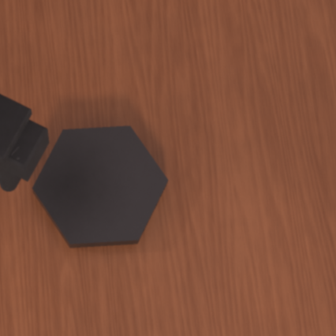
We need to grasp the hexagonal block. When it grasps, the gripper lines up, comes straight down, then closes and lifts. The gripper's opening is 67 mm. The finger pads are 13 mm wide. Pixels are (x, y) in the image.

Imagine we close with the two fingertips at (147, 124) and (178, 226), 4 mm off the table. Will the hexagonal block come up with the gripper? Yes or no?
No
